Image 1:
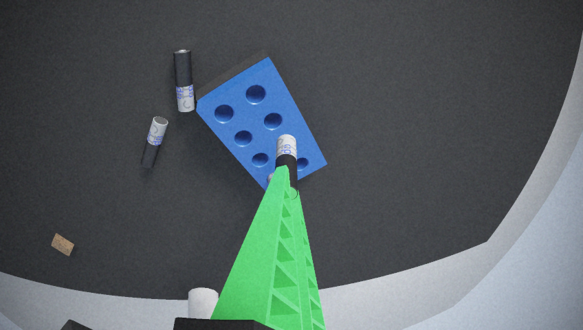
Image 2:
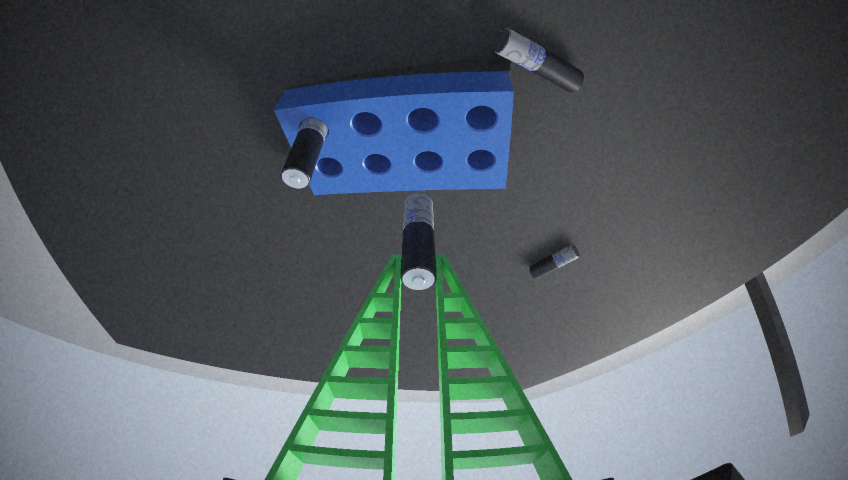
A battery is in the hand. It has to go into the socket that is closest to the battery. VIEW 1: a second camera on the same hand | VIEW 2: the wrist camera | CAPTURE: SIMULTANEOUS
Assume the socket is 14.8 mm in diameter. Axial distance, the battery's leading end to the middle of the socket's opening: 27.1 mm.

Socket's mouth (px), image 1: (273,121)
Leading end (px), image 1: (286,141)
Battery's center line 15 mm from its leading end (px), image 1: (286,155)
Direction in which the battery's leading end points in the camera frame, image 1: [0.00, -0.67, 0.74]
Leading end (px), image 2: (418,204)
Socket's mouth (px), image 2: (428,162)
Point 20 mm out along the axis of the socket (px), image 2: (426,189)
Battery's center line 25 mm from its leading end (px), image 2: (418,237)
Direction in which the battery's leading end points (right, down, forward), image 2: [0.00, -0.67, 0.74]
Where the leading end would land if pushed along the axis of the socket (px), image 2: (421,166)
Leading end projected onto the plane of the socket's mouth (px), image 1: (278,123)
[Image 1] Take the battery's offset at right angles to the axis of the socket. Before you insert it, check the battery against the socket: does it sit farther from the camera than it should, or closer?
Farther
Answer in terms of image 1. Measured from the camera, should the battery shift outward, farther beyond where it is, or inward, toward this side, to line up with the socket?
Inward
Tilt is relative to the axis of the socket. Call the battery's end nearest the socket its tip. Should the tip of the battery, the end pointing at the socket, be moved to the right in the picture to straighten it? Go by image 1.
No
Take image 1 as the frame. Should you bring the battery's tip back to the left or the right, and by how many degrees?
The left, 14°
